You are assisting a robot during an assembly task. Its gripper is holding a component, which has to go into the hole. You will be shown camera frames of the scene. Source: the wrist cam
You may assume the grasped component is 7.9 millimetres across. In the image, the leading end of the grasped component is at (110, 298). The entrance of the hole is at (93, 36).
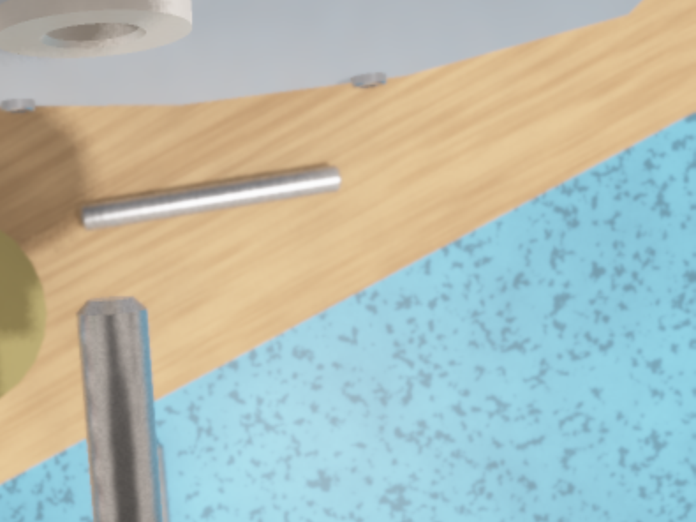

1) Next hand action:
It's lined up and straight, so guide it straight in.
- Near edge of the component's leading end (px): (110, 300)
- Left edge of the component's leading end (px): (87, 300)
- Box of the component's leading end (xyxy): [87, 295, 134, 301]
